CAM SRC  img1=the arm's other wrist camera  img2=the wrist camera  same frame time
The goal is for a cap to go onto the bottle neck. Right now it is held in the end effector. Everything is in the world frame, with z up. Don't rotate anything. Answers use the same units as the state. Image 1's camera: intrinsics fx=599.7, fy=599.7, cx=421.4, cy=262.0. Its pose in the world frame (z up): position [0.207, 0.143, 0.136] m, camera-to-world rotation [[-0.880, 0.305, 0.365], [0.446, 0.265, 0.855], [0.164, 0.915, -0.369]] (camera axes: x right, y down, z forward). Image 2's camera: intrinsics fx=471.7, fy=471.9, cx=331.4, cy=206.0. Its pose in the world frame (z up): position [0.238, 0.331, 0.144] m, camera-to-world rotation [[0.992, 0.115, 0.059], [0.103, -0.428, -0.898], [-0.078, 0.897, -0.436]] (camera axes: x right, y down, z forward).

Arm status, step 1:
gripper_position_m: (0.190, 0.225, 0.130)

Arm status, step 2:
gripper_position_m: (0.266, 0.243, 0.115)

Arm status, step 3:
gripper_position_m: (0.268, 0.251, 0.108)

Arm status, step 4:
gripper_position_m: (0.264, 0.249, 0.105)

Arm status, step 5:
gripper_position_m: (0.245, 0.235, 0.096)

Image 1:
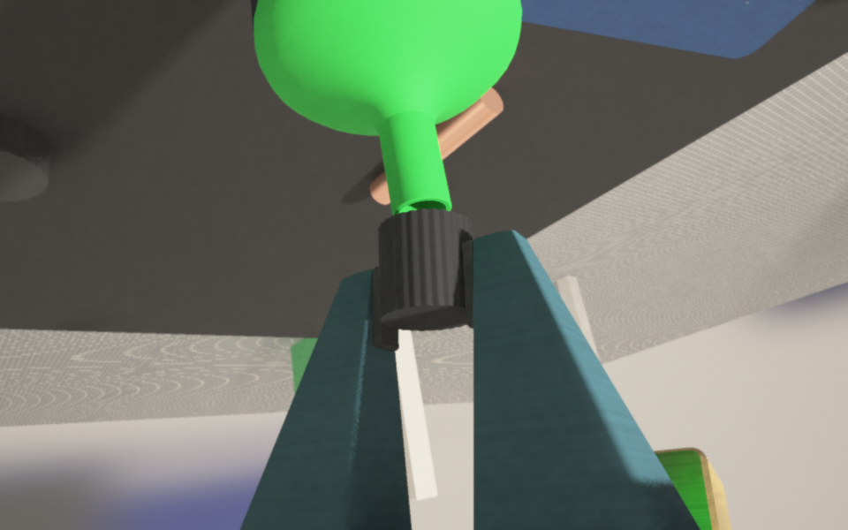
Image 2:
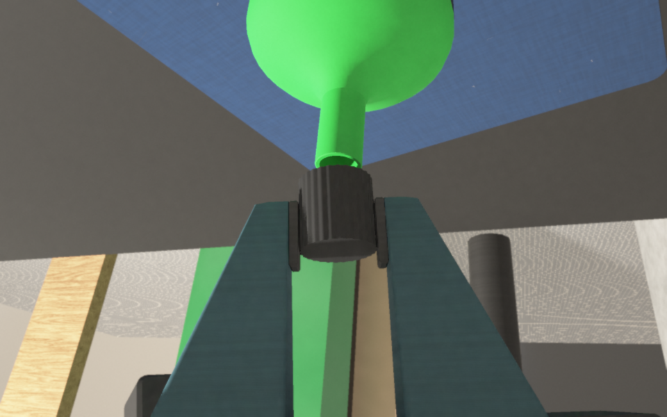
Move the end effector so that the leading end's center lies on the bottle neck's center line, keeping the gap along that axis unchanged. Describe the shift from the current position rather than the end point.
(0.000, 0.001, 0.000)
